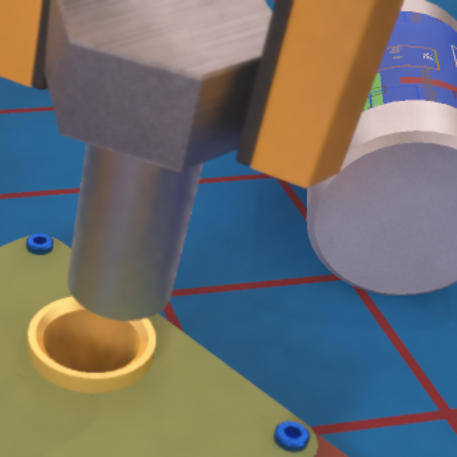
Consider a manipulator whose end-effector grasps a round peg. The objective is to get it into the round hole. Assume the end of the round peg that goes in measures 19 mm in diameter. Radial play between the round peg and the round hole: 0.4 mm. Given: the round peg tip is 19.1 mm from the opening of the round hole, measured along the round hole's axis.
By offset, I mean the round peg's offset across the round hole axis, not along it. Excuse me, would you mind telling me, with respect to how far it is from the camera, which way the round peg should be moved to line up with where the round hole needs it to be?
Farther from the camera

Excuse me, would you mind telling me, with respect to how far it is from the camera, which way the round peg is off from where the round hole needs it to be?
Too near the camera

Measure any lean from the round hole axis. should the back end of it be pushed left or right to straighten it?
left

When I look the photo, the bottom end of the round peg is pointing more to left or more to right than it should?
left

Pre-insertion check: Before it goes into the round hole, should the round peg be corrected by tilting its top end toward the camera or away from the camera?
Its top end should be tilted 3° away from the camera.

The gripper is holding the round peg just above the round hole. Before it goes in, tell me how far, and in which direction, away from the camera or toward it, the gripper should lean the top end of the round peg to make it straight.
3 degrees, away from the camera
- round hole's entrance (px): (92, 334)
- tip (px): (119, 285)
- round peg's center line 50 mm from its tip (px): (169, 23)
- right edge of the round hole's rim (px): (141, 338)
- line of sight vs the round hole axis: 50 degrees
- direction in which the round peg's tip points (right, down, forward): [-0.10, 0.72, 0.68]
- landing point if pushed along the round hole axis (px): (112, 363)
